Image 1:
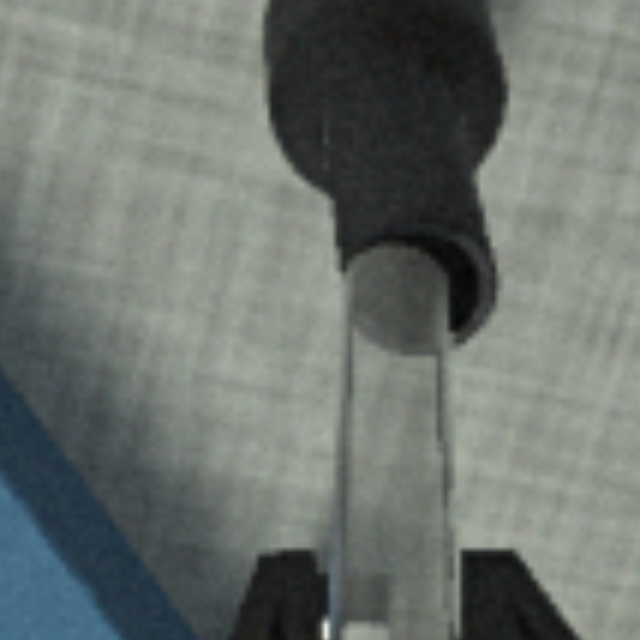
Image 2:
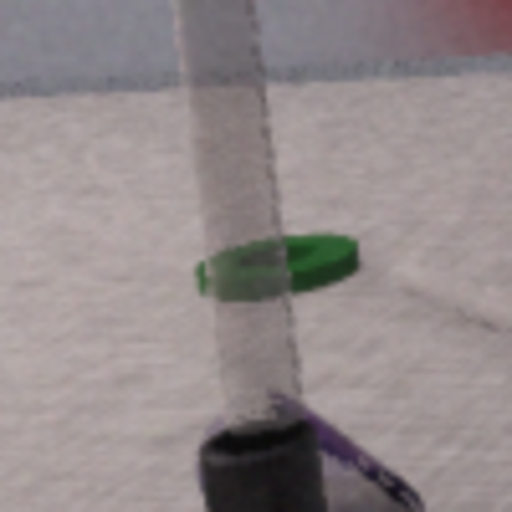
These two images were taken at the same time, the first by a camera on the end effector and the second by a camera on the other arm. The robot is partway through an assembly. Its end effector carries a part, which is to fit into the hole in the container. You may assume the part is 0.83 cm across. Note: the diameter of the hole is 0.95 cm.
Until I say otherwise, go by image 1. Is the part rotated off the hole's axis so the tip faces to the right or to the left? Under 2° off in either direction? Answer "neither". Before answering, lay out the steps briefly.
Tip at (394, 292)
30 mm back along its center line: (394, 497)
If it were straight, that would be at (426, 493)
The difference has a component of 31.6 px to the left
At about 14.83 px/mm, that's 31.6 / 14.83 = 2.1 mm
Its rear end leans asin(2.1 / 30) = 4° that way, so its tip points to the right
Answer: Right
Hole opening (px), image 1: (420, 289)
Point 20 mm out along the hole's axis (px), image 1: (443, 416)
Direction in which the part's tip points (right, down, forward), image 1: [0.09, -0.41, 0.91]
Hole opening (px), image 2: (257, 437)
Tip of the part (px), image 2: (265, 420)
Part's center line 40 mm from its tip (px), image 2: (218, 41)
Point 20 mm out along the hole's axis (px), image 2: (231, 249)
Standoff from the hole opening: 1.0 mm
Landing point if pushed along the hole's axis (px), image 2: (266, 429)
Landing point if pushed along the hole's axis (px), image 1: (393, 286)
